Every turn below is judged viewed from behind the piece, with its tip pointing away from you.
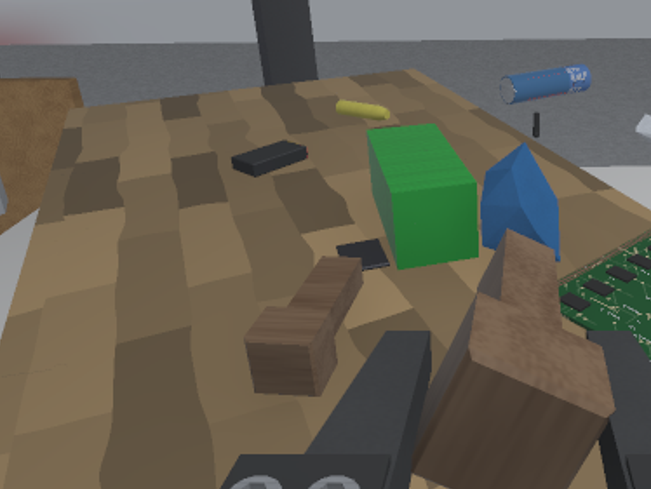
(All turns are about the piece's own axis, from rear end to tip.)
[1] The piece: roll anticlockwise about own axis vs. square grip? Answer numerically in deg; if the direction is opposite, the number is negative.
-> -25
